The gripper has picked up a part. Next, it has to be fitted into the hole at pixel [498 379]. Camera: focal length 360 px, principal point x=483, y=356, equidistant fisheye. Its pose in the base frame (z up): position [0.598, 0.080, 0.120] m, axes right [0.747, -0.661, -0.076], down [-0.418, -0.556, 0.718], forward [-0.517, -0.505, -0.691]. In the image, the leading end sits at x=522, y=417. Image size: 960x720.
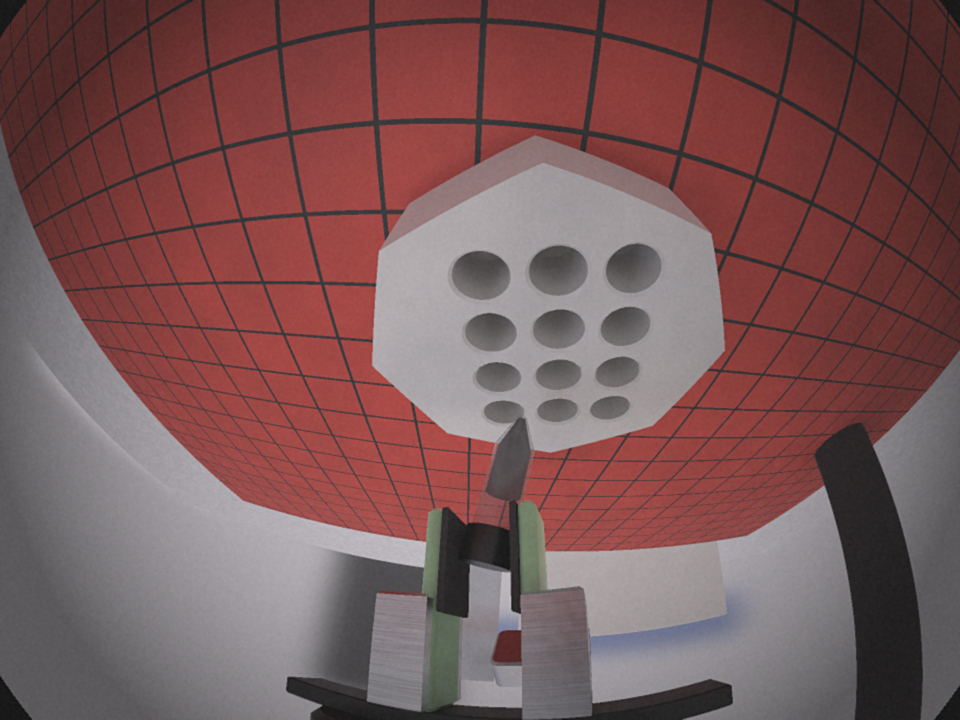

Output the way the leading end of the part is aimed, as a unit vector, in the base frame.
[0.19, -0.07, -0.98]
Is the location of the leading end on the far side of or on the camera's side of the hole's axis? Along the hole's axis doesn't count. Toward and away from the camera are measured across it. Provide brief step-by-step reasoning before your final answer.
Leading end at x=522, y=417, hole at x=498, y=379
Gap along the axis ≈ 10.8 mm
Pushed straight in, it lands at x=522, y=394
Its miss has a component of 13.7 px away from the camera
Scale that way ≈ 1.71 px/mm
Offset = 13.7 / 1.71 = 8.0 mm
Final answer: far side
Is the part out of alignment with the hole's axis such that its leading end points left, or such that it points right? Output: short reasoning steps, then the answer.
Leading end at x=522, y=417
50 mm back along its center line: x=486, y=554
If it were straight, that would be at x=518, y=556
The difference has a component of 31.7 px left
At about 3.39 px/mm, that's 31.7 / 3.39 = 9.4 mm
Its tail end leans asin(9.4 / 50) = 11° that way, so its leading end points right
Final answer: right
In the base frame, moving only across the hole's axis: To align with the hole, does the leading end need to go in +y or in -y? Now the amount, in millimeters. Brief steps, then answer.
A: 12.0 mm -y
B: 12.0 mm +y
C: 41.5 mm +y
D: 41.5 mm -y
Move right ≈ -9.1 mm, along [0.77, -0.64, 0.00]
Move away from the camera ≈ -8.0 mm, along [-0.64, -0.77, 0.00]
y: -9.1 × -0.64 + -8.0 × -0.77 = 12.0 mm
Final answer: B
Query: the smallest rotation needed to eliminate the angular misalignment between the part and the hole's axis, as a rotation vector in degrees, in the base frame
[4, 11, 0]
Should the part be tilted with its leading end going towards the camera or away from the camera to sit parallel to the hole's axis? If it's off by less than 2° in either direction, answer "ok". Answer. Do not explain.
away
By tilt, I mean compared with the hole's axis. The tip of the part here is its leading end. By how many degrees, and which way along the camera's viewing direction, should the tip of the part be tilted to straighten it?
4° away from the camera
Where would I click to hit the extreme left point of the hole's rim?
x=475, y=379
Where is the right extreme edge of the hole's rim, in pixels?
x=521, y=380
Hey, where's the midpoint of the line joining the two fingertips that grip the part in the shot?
x=487, y=516
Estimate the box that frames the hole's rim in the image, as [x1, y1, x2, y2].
[475, 364, 521, 394]
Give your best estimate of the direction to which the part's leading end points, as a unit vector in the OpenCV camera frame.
[0.26, -0.75, 0.61]
